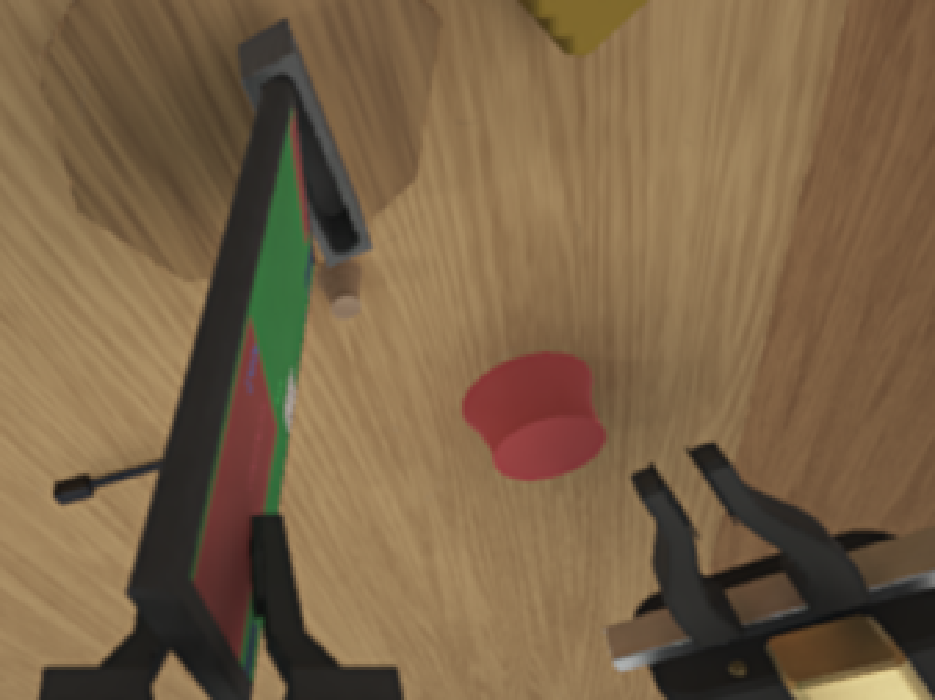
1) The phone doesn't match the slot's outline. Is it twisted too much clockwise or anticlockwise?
clockwise
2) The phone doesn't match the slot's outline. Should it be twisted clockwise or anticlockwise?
anticlockwise
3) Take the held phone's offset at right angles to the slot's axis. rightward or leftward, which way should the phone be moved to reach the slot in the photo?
rightward
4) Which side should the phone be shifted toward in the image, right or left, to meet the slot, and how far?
Right, 7 mm
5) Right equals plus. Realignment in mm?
7 mm
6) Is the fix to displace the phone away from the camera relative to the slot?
Yes
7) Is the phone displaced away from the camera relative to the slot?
No
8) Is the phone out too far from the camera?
No
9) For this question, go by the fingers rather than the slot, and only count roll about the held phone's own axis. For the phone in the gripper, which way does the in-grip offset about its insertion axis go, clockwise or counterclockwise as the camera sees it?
counterclockwise
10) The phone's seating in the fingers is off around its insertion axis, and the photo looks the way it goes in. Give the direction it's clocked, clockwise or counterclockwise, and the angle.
counterclockwise, 13°
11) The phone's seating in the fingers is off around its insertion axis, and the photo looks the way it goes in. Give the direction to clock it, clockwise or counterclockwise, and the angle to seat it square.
clockwise, 13°
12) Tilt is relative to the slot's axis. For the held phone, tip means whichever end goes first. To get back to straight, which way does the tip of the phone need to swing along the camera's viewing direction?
Away from the camera
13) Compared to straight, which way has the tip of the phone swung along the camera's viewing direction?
Toward the camera
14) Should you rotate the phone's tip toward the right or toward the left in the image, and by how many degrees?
Toward the left, 12°
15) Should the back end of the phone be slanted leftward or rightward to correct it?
It should be slanted rightward.
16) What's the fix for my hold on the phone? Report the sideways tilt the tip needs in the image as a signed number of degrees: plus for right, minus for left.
-12°
